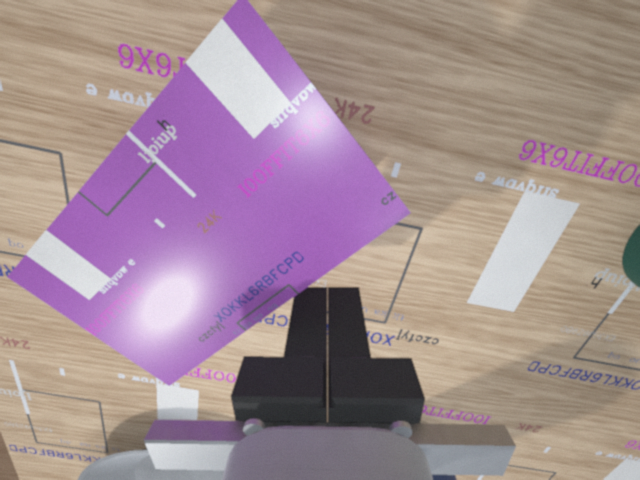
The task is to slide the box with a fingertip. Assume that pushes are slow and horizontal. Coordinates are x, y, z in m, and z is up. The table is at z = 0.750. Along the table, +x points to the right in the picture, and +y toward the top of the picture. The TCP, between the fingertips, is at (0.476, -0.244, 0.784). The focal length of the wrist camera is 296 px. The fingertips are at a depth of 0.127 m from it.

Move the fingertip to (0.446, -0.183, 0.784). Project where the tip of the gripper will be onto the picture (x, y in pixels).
(241, 160)

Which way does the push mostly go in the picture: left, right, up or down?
up

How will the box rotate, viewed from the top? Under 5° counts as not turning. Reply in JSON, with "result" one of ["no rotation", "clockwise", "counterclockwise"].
{"result": "counterclockwise"}
